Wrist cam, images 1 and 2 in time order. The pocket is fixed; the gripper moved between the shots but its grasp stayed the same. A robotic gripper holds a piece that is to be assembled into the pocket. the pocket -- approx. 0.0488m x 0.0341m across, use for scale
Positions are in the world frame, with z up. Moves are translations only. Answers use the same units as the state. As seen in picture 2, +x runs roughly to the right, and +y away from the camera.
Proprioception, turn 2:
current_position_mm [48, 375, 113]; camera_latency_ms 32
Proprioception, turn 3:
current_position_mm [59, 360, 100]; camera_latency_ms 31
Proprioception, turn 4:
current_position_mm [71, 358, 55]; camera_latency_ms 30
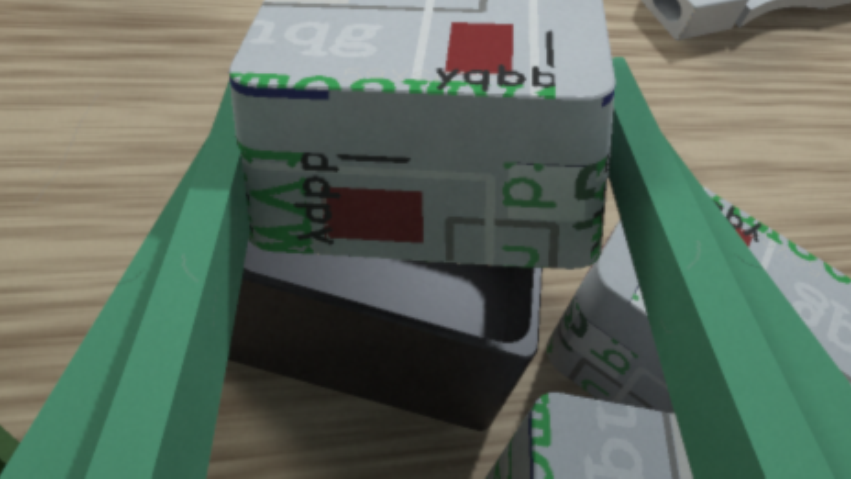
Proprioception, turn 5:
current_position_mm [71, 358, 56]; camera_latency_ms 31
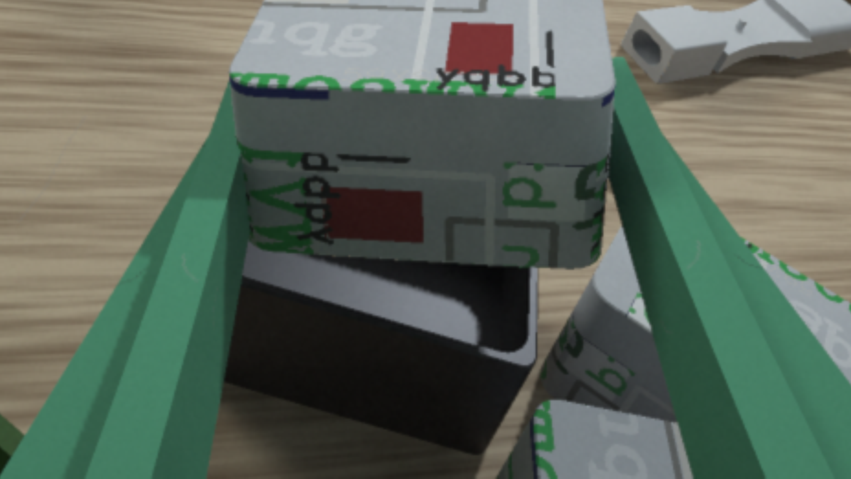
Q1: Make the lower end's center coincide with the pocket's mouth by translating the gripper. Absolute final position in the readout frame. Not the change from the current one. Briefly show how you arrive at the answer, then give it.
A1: Now at [71, 358, 56]
Move by [-2, 8, -20]
x: 71 - 2 = 69
y: 358 + 8 = 366
z: 56 - 20 = 36
=> [69, 366, 36]
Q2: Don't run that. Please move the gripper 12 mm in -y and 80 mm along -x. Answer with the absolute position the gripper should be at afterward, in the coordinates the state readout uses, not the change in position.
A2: [-9, 346, 56]
